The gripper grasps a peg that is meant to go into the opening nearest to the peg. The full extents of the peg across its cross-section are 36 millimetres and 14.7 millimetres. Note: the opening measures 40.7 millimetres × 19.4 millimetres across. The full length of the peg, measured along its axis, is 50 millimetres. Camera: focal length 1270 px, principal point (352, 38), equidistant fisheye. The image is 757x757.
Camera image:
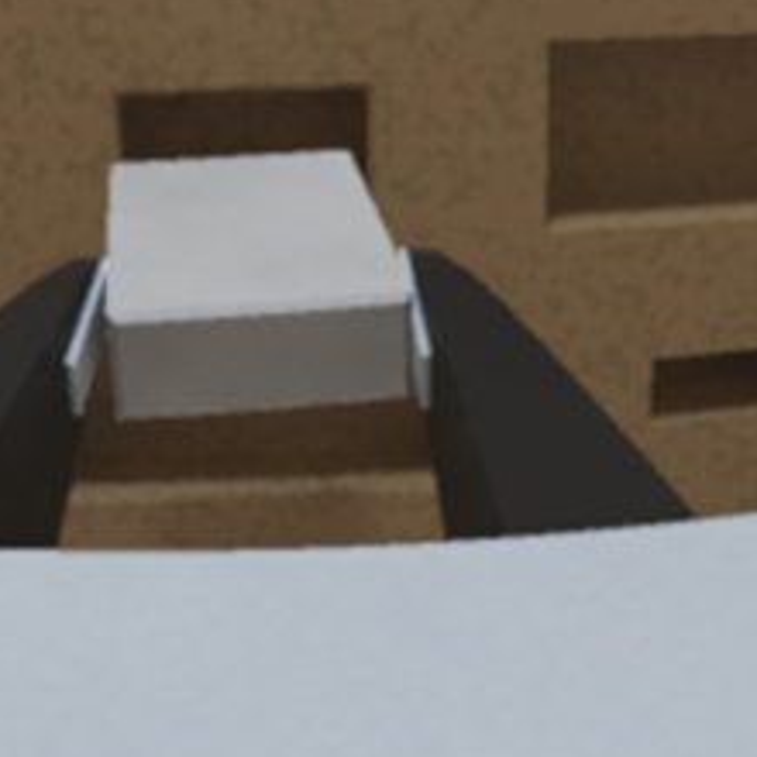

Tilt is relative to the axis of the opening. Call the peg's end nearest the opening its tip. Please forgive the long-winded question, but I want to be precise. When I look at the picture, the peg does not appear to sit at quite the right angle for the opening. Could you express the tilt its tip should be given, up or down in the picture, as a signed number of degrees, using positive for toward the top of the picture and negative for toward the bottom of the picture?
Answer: -5.9°
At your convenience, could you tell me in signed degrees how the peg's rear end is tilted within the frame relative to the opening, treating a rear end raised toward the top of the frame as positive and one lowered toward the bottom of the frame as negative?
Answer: -5.9°
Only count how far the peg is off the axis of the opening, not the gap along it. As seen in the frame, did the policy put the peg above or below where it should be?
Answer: Below
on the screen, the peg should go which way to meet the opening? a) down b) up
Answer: b
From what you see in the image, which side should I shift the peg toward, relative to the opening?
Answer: The right
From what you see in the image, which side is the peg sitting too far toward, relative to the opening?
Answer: The left
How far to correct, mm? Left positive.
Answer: -2 mm
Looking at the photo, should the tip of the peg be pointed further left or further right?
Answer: It should be pointed further right.
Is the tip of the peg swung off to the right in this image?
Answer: No.
